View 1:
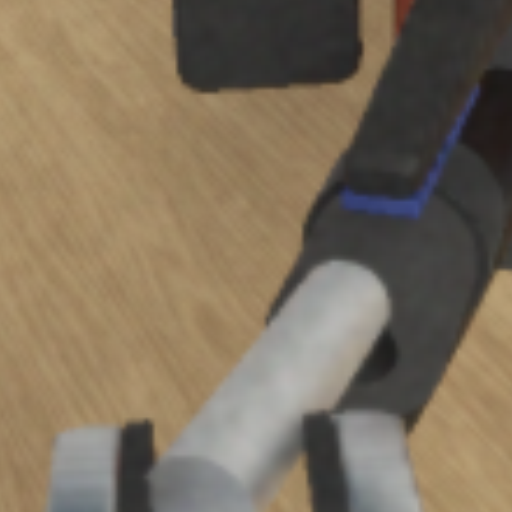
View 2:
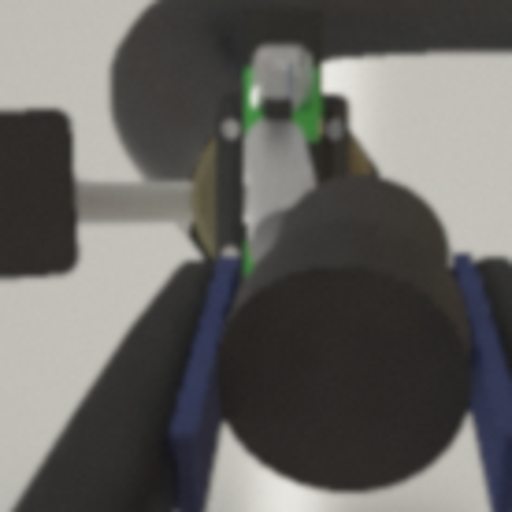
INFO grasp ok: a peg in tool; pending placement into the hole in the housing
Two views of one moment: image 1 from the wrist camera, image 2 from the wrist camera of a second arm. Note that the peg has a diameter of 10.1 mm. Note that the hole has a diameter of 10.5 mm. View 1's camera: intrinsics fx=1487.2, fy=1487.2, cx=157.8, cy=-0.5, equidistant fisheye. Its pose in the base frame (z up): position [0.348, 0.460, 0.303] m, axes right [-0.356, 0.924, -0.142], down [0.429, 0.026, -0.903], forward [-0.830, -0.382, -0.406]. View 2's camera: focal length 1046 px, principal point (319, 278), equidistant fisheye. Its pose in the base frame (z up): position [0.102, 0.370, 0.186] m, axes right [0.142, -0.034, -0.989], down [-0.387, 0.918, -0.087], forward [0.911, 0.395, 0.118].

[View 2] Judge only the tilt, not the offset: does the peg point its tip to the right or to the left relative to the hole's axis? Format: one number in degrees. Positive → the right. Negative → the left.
10
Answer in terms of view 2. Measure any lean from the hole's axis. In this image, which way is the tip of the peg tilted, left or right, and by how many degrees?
Right, 10 degrees
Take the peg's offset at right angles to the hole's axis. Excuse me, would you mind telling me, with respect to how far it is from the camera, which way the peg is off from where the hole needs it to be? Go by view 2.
Too far from the camera
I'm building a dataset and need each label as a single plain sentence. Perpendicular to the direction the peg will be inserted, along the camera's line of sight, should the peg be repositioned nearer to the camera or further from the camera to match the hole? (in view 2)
It should be repositioned nearer to the camera.
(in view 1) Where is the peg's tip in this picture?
(344, 303)
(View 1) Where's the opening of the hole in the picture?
(353, 348)
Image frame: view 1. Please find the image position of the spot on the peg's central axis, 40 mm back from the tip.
(212, 486)
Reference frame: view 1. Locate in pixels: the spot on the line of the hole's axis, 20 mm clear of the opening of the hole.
(303, 457)
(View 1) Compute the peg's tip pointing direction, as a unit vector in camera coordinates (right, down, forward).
[0.39, -0.22, 0.89]
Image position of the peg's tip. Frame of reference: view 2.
(288, 245)
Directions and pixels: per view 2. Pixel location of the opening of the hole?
(362, 259)
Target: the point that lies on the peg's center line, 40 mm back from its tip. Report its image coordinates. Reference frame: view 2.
(275, 152)
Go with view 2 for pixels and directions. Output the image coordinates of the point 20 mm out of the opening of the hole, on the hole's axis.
(371, 205)
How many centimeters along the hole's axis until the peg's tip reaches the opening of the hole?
0.48 cm
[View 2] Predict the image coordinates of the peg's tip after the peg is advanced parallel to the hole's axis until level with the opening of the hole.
(283, 260)
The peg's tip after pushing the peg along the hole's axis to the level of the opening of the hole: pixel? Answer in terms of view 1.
(355, 279)
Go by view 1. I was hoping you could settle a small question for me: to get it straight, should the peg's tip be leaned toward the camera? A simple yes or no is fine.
Yes
